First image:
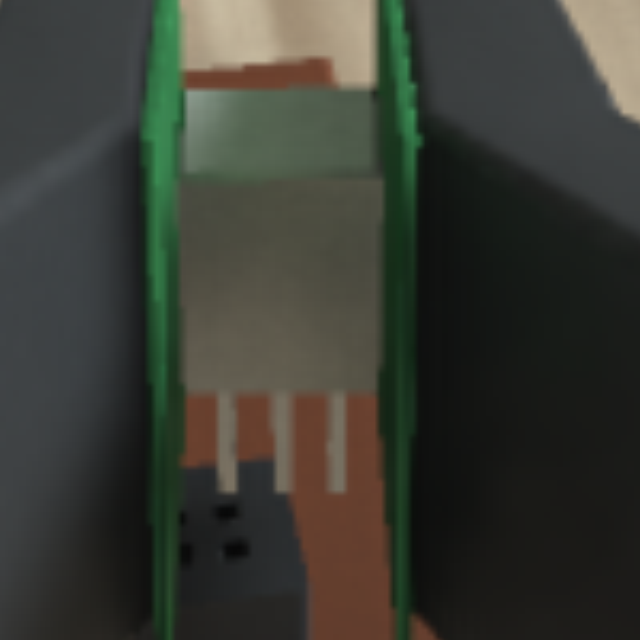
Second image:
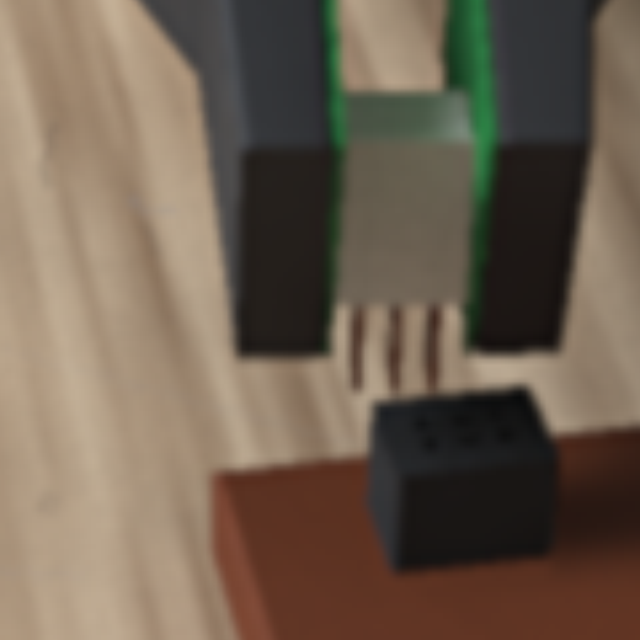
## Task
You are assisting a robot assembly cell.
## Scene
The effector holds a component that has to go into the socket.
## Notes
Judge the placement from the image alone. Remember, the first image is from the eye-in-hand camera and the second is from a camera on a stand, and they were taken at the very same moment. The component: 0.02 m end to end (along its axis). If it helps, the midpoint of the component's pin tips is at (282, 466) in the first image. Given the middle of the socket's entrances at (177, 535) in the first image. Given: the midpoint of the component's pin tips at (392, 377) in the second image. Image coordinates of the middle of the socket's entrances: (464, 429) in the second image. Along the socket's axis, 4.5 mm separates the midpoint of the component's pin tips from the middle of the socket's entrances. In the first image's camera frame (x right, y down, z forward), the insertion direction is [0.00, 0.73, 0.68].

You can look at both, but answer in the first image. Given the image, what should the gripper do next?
Turn the component 9° counterclockwise, as seen from its top. Shift the component 5 mm left. Then push it straight in.
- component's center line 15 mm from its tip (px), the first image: (280, 225)
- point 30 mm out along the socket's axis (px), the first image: (156, 35)
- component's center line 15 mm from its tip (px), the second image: (401, 185)
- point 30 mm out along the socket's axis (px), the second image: (486, 39)
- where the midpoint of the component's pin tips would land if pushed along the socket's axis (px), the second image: (390, 431)
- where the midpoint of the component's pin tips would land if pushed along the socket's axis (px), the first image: (282, 532)
